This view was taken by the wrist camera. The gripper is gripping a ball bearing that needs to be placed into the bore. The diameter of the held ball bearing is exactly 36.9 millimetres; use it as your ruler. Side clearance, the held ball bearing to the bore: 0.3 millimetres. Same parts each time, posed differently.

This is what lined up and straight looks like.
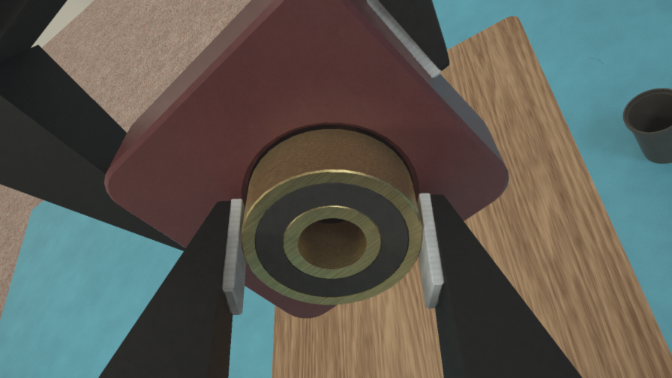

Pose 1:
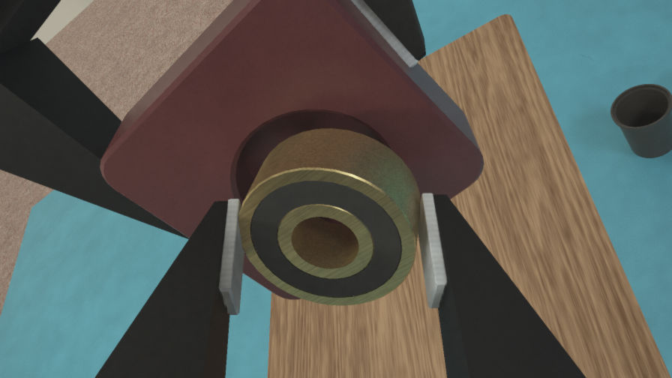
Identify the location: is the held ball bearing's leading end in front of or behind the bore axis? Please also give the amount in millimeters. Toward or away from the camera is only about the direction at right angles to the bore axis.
in front, 1.2 mm

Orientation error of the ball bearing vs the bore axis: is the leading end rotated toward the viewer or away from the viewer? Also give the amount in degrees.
away, 1°

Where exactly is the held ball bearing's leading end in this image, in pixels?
x=337, y=200

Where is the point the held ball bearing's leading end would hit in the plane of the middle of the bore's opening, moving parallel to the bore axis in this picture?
x=336, y=179

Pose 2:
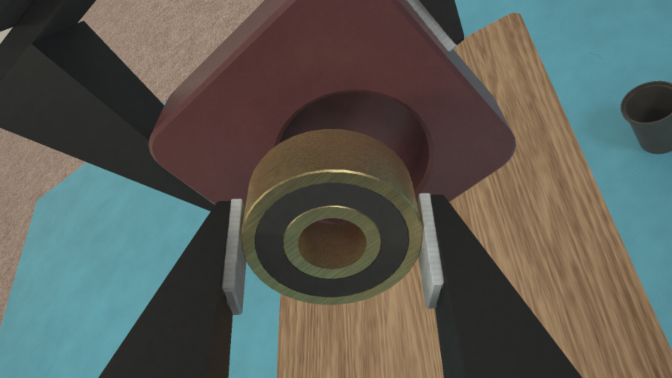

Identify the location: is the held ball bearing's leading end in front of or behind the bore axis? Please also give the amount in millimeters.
in front, 0.7 mm

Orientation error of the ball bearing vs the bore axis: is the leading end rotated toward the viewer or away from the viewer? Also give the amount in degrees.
0°

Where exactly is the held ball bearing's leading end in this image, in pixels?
x=330, y=199

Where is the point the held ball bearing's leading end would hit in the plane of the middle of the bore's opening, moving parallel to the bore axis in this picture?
x=330, y=161

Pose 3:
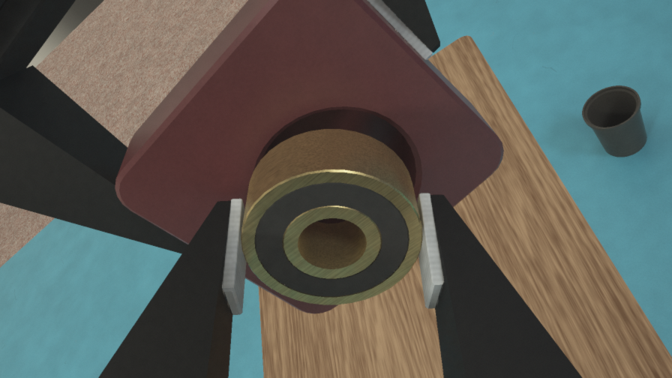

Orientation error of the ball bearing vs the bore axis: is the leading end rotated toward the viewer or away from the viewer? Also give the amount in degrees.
toward, 3°

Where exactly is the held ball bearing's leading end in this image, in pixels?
x=330, y=199

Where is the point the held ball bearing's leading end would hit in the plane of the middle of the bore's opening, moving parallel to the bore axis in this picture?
x=328, y=187

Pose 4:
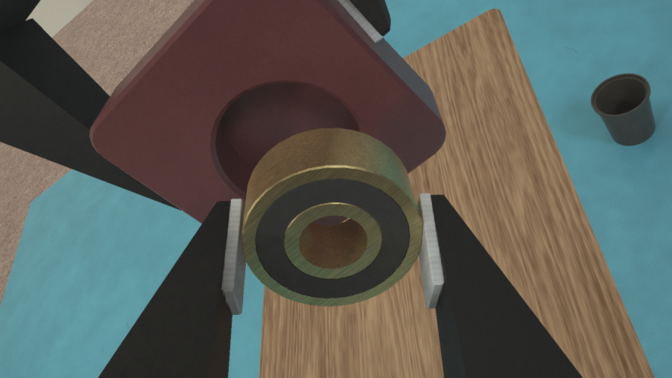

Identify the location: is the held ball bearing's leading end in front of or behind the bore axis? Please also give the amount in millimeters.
in front, 1.2 mm

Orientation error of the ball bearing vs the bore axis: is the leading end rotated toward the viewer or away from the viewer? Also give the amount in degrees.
away, 3°

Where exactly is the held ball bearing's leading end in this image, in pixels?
x=329, y=200

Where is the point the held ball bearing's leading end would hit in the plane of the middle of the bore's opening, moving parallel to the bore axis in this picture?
x=328, y=148

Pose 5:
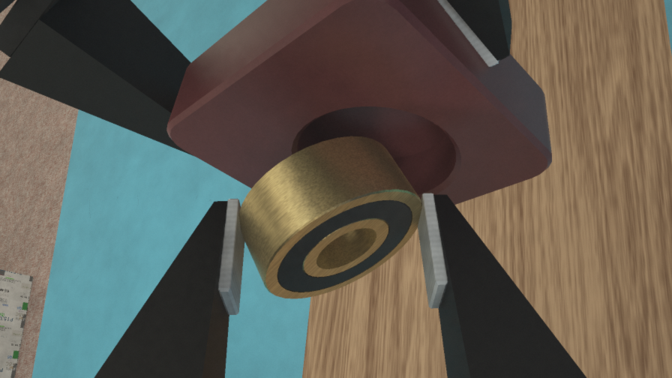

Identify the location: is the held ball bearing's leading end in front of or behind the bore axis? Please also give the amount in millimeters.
in front, 1.8 mm

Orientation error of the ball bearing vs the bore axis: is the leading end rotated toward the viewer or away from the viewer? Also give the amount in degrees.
away, 4°

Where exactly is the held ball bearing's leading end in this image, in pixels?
x=317, y=196

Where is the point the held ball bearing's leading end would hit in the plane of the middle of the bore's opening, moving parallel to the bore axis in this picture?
x=324, y=151

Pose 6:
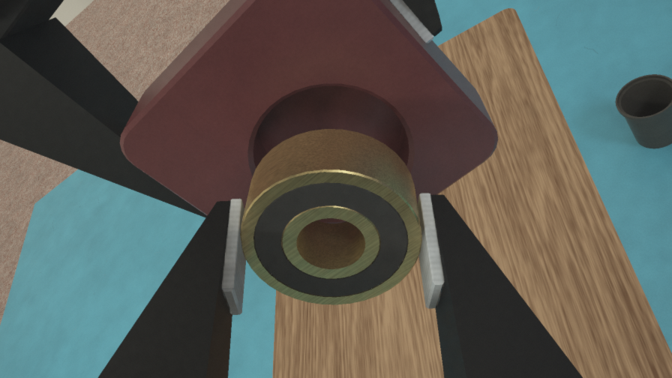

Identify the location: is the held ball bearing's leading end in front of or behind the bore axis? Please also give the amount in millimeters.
behind, 2.4 mm

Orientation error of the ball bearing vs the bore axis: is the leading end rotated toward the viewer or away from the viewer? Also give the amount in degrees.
0°

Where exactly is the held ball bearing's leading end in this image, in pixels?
x=332, y=199

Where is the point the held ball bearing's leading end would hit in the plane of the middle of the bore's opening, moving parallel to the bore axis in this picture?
x=331, y=167

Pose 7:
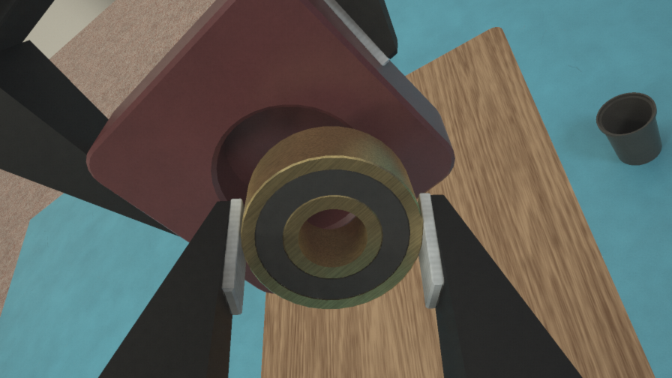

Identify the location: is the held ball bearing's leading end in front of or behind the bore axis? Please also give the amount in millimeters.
in front, 2.6 mm

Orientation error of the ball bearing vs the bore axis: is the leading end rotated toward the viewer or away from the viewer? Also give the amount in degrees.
away, 7°

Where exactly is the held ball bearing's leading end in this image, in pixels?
x=329, y=202

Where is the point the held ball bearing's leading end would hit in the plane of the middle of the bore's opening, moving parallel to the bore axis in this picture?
x=329, y=169
